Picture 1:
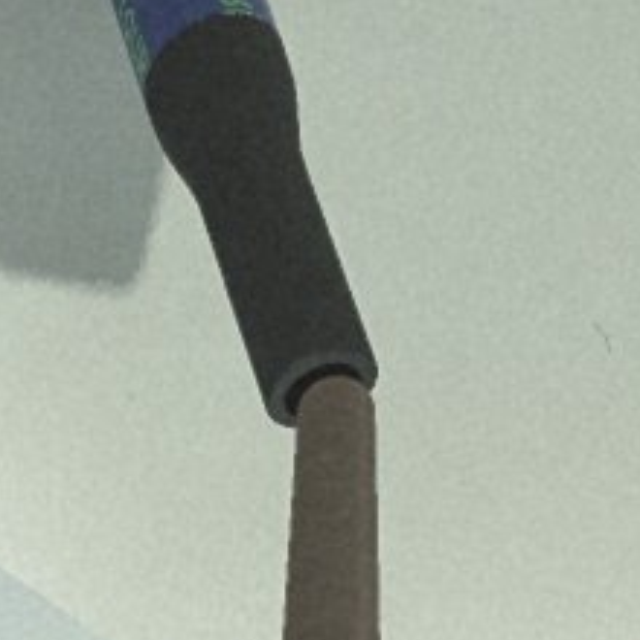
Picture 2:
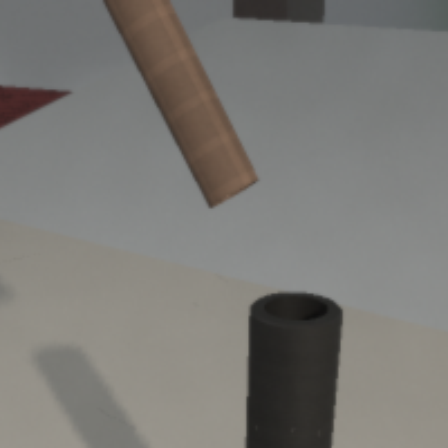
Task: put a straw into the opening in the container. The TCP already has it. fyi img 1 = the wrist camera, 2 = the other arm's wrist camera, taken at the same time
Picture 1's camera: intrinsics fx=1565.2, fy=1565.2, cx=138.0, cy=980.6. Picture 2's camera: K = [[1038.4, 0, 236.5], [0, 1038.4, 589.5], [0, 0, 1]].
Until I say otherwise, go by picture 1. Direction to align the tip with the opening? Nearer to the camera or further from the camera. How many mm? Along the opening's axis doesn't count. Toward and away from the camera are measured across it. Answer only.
13.9 mm further
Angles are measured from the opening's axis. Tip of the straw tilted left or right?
Right
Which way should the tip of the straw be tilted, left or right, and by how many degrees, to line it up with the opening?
Left, 8 degrees
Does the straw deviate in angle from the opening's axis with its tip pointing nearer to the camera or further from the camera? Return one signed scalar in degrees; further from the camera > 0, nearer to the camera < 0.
34
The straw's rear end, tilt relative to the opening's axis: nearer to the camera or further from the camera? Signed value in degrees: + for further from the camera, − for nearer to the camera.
-34
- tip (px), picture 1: (336, 415)
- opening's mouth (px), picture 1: (322, 391)
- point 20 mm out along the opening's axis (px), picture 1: (371, 533)
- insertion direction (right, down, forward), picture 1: [-0.24, -0.92, 0.30]
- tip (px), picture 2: (234, 194)
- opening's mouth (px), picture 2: (296, 307)
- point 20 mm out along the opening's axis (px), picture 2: (304, 165)
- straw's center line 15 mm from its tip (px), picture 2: (184, 95)
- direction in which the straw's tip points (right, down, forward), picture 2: [0.48, 0.84, 0.26]
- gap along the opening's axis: 13.2 mm
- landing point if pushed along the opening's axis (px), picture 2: (232, 281)
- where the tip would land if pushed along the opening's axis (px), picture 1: (302, 316)
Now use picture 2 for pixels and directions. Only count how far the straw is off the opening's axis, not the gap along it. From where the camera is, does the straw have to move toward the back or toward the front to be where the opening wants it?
front
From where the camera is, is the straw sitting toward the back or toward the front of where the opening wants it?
back
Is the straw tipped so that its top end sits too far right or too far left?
left
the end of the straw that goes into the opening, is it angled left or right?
right
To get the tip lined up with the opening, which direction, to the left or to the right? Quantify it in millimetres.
9.7 mm right
